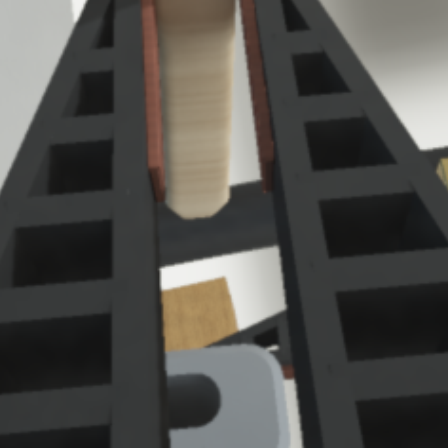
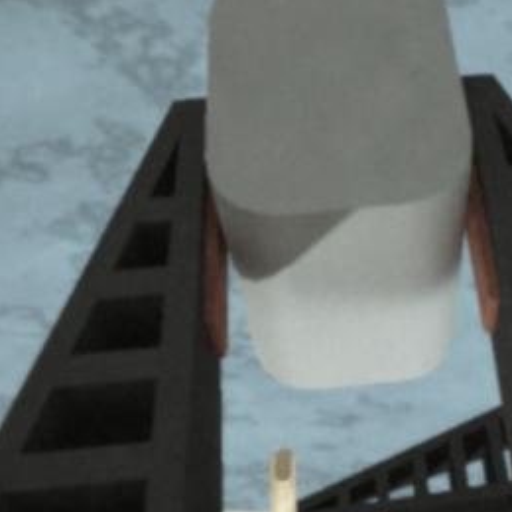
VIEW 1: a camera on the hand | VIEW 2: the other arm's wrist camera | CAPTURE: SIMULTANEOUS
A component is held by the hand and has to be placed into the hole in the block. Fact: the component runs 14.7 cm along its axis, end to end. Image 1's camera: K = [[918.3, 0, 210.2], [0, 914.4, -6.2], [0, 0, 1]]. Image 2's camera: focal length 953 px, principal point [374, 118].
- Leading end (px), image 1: [197, 210]
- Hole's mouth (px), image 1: [181, 401]
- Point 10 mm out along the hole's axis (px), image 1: [178, 386]
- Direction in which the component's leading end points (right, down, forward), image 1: [-0.01, 0.69, 0.73]
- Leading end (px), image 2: [282, 465]
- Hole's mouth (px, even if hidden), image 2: [332, 248]
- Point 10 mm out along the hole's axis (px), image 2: [336, 286]
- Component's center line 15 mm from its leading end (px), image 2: [284, 498]
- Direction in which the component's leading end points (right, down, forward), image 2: [0.05, -0.68, -0.73]
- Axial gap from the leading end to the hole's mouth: 58.2 mm
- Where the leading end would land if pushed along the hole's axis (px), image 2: [238, 304]
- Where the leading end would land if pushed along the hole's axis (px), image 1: [212, 333]

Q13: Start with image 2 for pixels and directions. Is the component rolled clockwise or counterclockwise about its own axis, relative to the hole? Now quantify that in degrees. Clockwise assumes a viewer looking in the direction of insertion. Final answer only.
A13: Counterclockwise, 1.7°

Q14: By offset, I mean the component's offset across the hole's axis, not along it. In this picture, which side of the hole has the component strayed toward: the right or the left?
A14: It has strayed toward the left.

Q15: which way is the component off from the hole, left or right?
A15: left

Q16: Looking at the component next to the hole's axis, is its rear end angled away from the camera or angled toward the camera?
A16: Toward

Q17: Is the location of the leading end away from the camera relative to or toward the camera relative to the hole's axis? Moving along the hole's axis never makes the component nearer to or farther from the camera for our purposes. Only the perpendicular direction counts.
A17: Toward

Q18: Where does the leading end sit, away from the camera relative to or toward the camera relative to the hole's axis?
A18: Toward

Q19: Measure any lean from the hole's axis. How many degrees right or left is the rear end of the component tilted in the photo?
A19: 5.1° left.

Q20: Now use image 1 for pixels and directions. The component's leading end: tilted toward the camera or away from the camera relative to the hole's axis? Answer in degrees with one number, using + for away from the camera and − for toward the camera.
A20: -4.3
